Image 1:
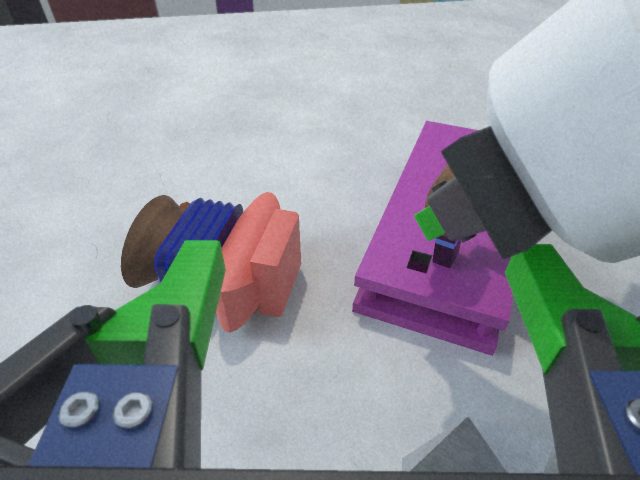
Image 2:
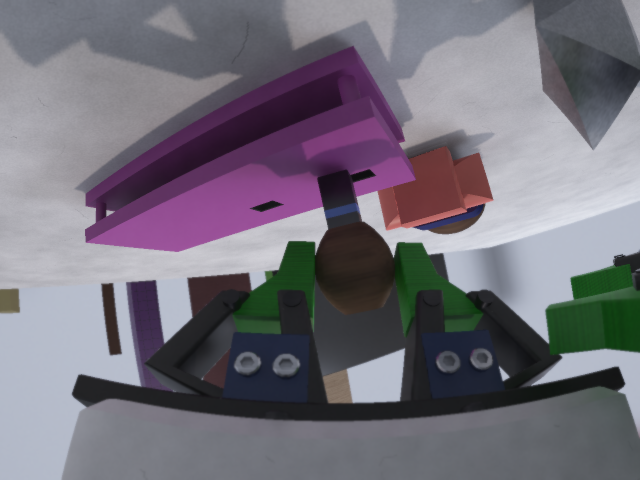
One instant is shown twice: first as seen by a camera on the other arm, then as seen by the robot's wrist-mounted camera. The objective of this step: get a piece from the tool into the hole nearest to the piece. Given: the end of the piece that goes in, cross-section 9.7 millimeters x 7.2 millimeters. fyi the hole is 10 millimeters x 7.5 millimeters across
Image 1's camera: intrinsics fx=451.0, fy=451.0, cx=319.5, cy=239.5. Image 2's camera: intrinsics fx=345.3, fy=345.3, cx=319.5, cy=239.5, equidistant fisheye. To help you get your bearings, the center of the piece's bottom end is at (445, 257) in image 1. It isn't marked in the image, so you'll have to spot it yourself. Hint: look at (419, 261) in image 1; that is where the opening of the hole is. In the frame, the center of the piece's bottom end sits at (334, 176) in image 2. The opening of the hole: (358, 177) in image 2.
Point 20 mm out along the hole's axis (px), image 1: (427, 223)
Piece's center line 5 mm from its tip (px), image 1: (447, 248)
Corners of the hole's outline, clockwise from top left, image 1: (413, 250), (431, 255), (426, 273), (407, 267)
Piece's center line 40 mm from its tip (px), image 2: (362, 302)
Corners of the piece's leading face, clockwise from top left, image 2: (317, 177), (346, 169), (350, 175), (322, 182)
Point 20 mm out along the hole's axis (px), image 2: (370, 234)
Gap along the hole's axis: 0.7 mm
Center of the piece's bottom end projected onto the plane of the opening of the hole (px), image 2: (333, 174)
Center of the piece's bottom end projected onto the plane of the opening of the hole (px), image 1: (445, 259)

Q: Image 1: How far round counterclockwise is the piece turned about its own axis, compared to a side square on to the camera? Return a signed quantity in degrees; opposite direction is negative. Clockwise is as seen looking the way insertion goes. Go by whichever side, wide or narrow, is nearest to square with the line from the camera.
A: -14

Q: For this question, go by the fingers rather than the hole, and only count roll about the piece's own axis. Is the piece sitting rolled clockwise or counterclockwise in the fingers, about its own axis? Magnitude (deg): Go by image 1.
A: Counterclockwise, 14 degrees

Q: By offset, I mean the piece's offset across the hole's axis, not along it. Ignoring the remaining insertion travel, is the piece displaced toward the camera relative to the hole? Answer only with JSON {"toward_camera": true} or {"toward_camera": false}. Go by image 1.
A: {"toward_camera": false}

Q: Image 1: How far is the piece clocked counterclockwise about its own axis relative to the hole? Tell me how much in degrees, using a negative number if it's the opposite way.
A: -10

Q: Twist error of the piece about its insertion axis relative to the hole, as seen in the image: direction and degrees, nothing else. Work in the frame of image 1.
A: clockwise 10°

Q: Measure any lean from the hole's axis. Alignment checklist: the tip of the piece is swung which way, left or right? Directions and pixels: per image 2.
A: left

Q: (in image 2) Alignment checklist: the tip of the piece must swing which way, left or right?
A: right

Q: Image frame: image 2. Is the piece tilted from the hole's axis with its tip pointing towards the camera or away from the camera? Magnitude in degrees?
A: Towards, 3 degrees
